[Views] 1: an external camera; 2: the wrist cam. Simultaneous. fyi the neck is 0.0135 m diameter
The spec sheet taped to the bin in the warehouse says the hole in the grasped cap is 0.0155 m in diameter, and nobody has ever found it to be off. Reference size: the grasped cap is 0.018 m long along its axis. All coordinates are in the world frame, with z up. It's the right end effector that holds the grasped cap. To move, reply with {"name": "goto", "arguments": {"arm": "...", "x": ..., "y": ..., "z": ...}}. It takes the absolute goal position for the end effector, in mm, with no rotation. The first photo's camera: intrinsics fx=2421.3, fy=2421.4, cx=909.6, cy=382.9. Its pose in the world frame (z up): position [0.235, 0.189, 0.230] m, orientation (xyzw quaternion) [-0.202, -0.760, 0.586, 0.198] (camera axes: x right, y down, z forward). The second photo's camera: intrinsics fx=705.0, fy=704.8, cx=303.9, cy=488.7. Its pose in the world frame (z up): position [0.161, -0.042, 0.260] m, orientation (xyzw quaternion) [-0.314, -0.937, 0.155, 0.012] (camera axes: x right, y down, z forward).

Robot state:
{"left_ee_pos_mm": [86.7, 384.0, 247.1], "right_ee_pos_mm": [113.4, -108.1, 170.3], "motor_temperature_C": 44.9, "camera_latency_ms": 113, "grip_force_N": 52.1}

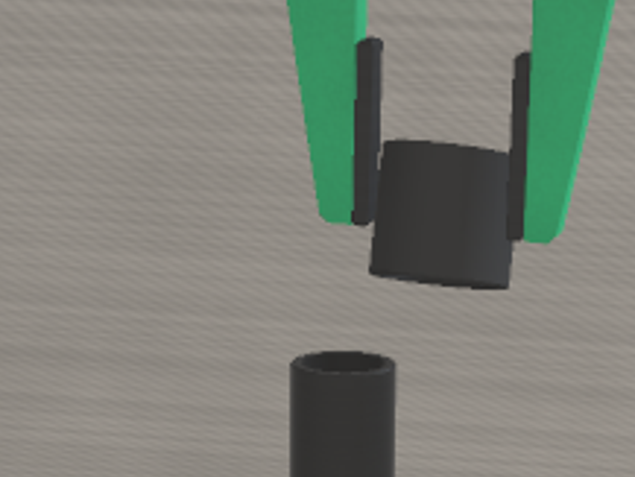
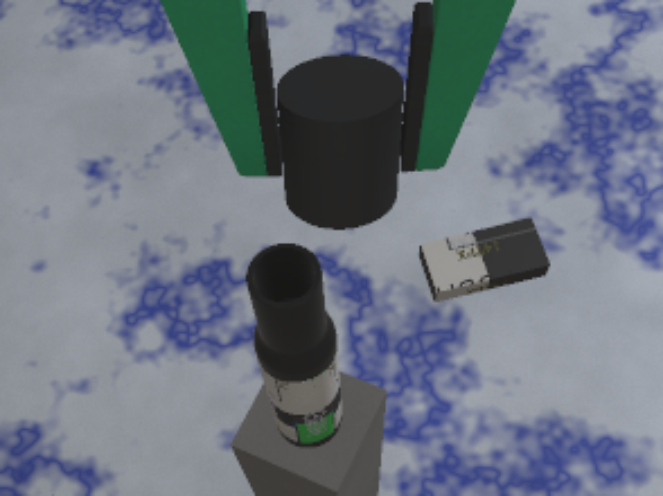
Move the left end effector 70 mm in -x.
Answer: {"name": "goto", "arguments": {"arm": "left", "x": 16.7, "y": 384.0, "z": 247.1}}
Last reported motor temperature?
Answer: 44.9 C
